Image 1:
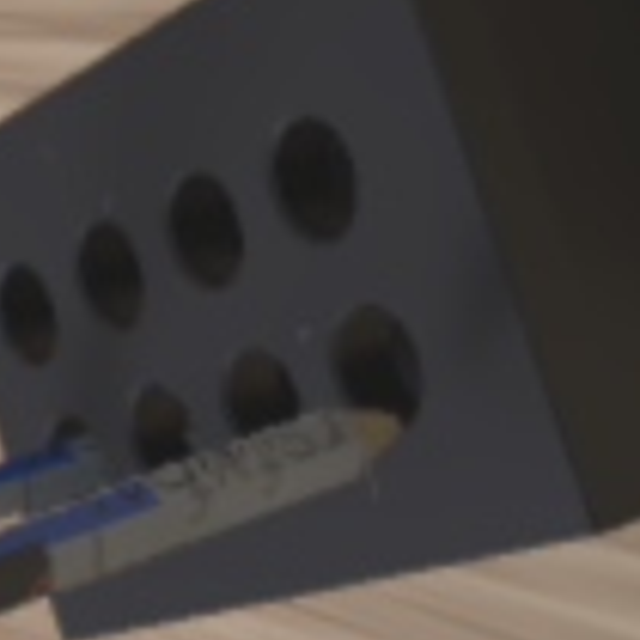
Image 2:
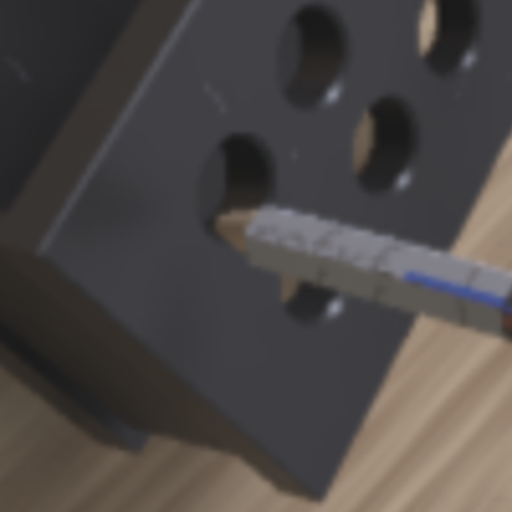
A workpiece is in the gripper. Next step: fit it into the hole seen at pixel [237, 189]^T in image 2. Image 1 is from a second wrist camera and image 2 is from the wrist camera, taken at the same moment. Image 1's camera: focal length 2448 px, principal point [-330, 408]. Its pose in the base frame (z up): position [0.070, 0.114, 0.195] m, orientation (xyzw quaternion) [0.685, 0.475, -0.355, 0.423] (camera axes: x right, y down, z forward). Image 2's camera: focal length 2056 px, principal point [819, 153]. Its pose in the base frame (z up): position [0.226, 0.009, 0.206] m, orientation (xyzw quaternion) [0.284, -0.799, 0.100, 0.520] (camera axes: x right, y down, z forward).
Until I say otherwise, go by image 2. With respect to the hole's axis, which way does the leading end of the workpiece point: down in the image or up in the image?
up
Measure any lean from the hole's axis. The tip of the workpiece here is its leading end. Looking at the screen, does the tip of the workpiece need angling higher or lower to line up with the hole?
Lower
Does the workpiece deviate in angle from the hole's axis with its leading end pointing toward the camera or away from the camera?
away
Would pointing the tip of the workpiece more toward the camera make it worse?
No
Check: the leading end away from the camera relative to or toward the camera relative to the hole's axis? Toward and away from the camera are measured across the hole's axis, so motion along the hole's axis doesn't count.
toward
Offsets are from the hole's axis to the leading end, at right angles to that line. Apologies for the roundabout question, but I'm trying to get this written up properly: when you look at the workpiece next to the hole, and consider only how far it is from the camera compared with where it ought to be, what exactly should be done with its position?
Move it farther from the camera
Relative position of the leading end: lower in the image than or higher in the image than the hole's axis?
lower
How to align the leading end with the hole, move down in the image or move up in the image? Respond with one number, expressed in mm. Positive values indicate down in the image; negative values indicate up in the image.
-4
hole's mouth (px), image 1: [373, 367]
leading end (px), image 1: [407, 417]
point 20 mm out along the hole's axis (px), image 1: [198, 421]
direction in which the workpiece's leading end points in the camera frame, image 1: [0.84, -0.26, 0.47]
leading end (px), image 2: [208, 220]
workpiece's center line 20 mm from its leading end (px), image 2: [345, 258]
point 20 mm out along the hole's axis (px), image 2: [381, 216]
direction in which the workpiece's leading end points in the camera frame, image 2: [-0.84, -0.18, 0.50]
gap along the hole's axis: 4 mm
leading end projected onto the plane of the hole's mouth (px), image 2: [182, 214]
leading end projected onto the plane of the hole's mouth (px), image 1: [439, 407]
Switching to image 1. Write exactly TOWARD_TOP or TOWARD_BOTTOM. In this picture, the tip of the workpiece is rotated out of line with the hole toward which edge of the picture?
TOWARD_TOP
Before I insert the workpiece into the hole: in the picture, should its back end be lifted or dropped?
Lifted
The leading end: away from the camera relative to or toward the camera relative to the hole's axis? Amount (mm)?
7 mm toward
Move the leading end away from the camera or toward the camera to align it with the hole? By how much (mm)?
7 mm away
